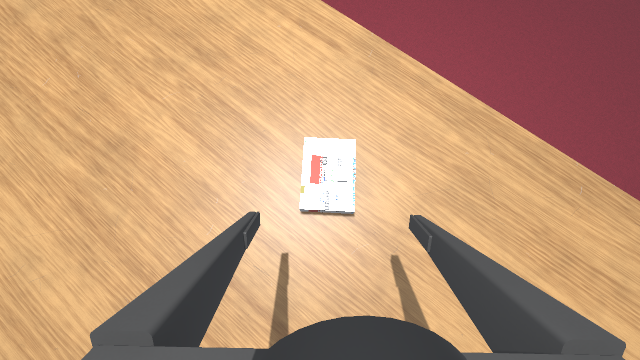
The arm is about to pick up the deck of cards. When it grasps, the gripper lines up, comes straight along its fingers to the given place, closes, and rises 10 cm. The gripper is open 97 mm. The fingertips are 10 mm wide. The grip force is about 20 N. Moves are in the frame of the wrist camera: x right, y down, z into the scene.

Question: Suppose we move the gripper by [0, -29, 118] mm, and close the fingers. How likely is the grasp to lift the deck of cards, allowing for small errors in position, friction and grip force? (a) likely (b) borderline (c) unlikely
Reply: a

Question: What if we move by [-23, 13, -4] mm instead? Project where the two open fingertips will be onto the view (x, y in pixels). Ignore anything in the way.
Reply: [221, 240] and [374, 243]

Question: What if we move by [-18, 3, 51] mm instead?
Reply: [252, 212] and [366, 215]

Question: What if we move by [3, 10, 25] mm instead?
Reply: [272, 226] and [401, 229]

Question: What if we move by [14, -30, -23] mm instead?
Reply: [274, 171] and [448, 174]

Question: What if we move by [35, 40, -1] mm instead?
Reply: [314, 280] and [463, 283]

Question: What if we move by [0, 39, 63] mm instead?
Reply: [276, 250] and [384, 252]

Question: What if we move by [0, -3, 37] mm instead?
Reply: [271, 207] and [392, 209]
